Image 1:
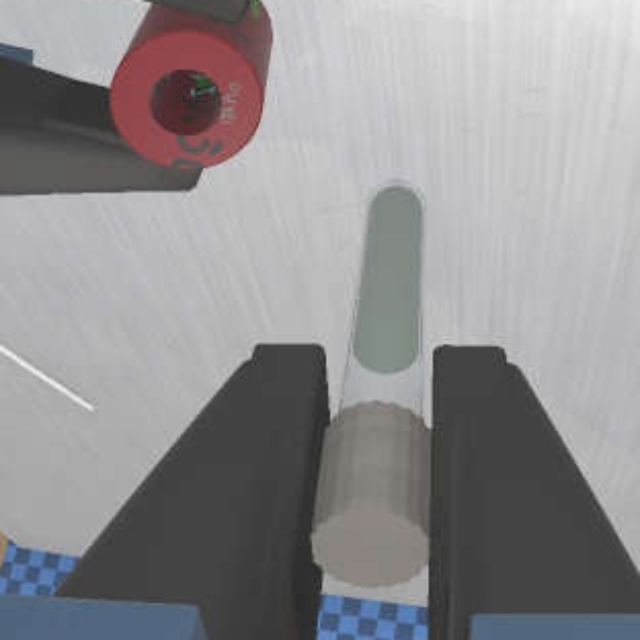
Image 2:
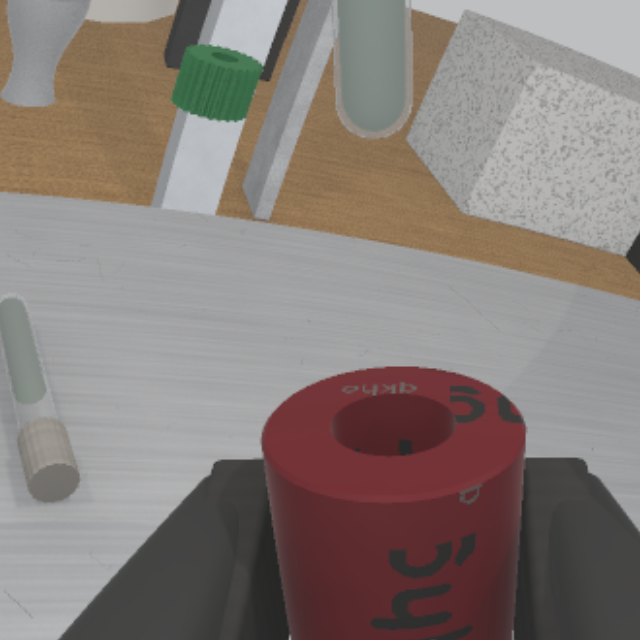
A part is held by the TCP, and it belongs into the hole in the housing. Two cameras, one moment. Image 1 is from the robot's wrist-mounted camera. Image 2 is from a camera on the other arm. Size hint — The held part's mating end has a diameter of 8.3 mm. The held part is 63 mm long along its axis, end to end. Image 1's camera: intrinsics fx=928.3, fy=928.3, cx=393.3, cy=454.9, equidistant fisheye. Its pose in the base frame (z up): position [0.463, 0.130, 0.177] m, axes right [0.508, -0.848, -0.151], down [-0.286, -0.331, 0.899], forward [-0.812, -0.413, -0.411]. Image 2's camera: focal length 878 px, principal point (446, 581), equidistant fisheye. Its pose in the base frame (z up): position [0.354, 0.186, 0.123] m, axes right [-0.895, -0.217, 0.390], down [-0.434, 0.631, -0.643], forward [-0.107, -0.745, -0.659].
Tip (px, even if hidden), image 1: (397, 195)
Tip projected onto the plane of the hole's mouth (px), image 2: (380, 294)
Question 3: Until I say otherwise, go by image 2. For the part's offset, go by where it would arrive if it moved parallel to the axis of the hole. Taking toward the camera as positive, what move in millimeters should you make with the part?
32 mm
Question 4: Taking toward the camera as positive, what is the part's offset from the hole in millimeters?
-32 mm
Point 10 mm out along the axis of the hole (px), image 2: (389, 319)
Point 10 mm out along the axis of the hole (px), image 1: (176, 130)
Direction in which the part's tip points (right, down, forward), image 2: [-0.01, 0.69, 0.72]
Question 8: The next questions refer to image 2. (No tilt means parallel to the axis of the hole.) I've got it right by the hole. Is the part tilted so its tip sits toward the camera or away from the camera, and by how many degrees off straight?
Tip away from the camera, 6°
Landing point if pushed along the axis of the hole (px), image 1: (388, 135)
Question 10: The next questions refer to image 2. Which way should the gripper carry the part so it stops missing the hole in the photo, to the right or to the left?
It should carry it to the right.
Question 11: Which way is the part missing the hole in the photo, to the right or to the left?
It's missing it to the left.
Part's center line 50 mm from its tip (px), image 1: (378, 444)
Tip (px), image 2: (375, 136)
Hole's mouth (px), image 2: (393, 422)
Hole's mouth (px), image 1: (185, 103)
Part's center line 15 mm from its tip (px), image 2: (371, 8)
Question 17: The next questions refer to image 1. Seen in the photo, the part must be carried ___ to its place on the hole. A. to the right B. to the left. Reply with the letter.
B
